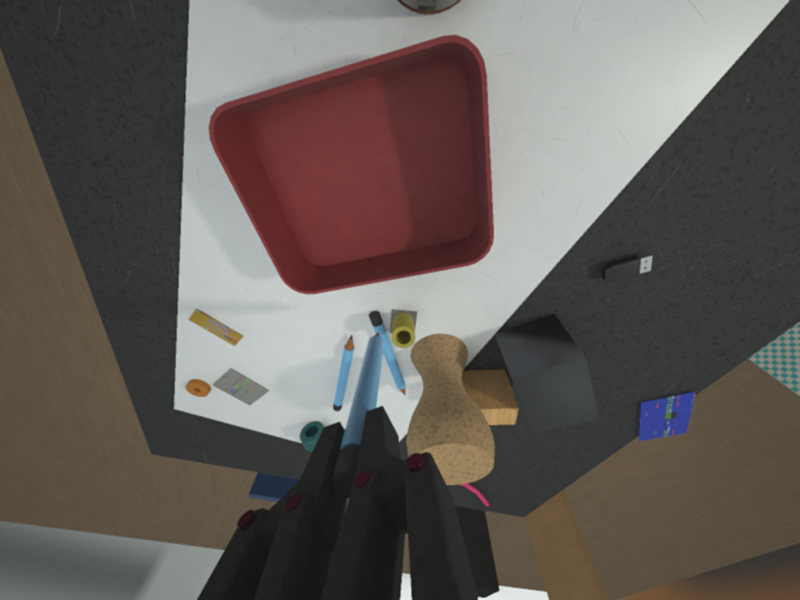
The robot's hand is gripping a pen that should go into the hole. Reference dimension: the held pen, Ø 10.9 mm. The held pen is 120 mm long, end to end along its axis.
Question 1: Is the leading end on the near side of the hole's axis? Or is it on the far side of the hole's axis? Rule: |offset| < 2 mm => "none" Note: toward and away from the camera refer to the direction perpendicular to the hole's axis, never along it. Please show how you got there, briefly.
Leading end at (377, 333), hole at (403, 337)
Gap along the axis ≈ 29.3 mm
Pushed straight in, it lands at (380, 319)
Its miss has a component of 16.7 px to the near side
Scale that way ≈ 1.13 px/mm
Offset = 16.7 / 1.13 = 14.8 mm
So: near side
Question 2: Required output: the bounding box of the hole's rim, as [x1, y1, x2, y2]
[396, 330, 411, 344]
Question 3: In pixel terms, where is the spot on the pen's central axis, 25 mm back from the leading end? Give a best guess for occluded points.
(374, 348)
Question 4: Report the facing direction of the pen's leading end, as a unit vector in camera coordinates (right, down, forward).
[0.00, -0.28, 0.96]
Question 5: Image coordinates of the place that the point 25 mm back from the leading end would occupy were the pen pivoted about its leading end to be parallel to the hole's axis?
(374, 348)
